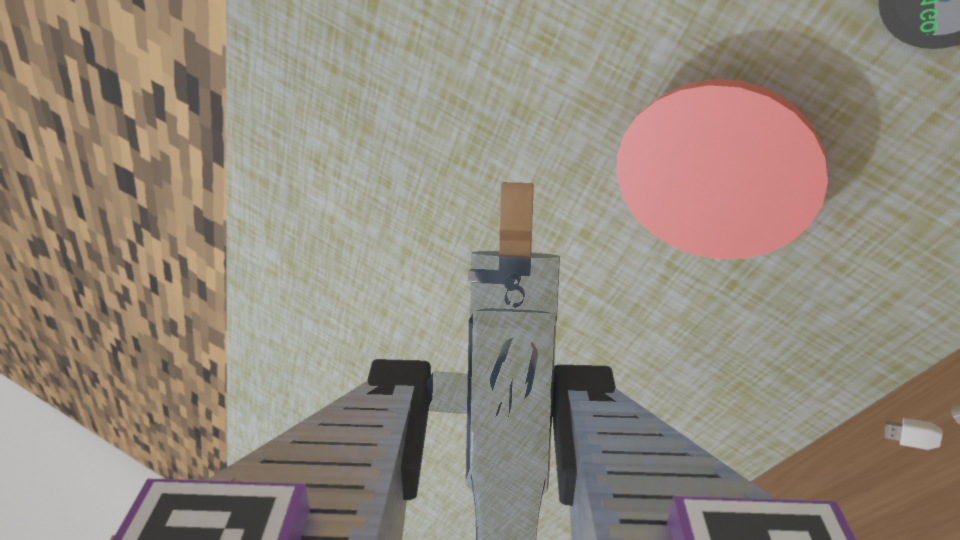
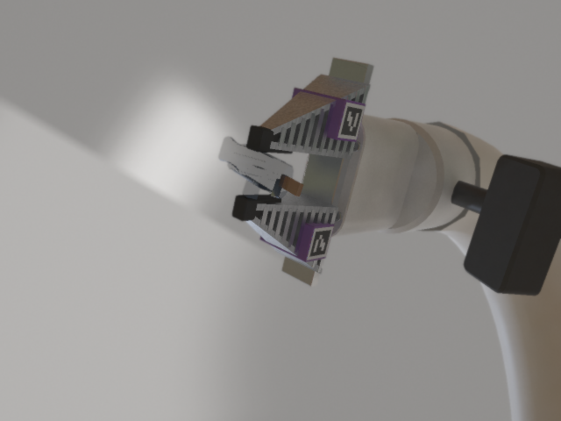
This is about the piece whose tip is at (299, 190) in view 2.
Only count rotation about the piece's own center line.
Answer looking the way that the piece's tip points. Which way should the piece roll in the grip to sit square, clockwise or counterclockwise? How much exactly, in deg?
clockwise, 7 degrees
